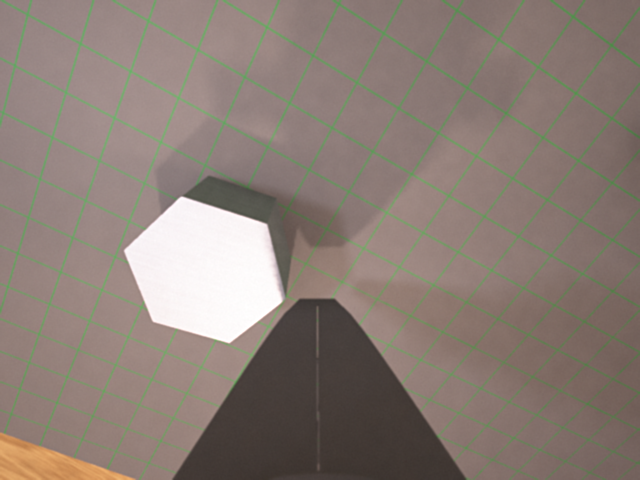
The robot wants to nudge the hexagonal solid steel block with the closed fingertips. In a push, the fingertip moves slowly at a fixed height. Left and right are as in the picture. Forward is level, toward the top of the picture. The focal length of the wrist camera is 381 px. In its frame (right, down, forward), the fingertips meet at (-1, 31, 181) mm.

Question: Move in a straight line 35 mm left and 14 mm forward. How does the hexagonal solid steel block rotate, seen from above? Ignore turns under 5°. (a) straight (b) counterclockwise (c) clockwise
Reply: a

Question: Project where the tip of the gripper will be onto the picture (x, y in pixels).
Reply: (241, 278)

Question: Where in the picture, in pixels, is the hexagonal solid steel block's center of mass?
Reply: (218, 255)

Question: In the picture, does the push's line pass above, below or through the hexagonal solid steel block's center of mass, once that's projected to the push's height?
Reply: Through it

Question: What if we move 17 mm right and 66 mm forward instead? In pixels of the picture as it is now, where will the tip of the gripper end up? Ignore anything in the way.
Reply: (357, 165)

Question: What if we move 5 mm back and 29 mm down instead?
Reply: (316, 284)
